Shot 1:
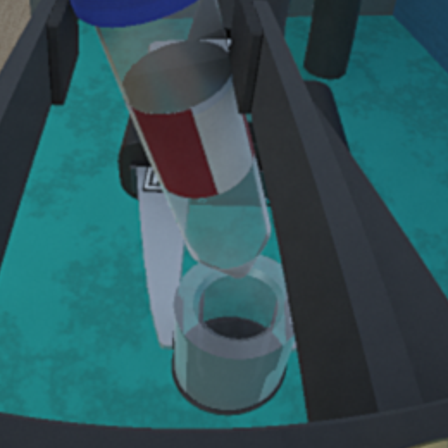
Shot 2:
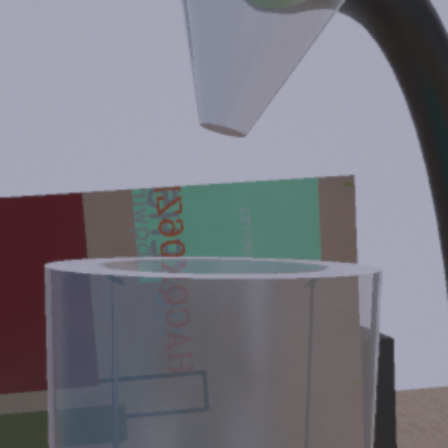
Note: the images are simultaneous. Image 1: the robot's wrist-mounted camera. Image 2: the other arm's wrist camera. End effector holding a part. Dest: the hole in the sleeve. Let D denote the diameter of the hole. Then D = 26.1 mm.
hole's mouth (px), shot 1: (239, 302)
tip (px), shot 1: (239, 270)
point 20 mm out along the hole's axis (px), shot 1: (244, 268)
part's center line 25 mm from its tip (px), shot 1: (225, 224)
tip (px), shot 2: (222, 130)
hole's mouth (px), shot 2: (212, 265)
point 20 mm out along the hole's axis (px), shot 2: (215, 104)
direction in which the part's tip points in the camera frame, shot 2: [-0.24, 0.96, 0.11]
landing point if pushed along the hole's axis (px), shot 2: (220, 266)
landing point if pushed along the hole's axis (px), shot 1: (236, 298)
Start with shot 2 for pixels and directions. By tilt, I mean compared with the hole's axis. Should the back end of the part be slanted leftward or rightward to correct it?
It should be slanted leftward.
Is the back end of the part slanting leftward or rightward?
It slants rightward.
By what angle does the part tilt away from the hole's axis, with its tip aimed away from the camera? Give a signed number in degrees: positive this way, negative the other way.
-4
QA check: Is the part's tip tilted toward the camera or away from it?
The tip is tilted 4° toward the camera.
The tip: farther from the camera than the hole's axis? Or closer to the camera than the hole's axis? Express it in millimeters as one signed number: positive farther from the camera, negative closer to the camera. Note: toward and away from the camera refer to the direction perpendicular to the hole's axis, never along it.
-1.5
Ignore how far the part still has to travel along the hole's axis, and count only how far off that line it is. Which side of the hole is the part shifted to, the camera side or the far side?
The camera side, 1.5 mm.
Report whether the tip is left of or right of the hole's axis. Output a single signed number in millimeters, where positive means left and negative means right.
-1.0
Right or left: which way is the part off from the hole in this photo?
It's off to the right.
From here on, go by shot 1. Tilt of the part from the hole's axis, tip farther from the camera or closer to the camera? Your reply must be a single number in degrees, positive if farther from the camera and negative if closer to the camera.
+6
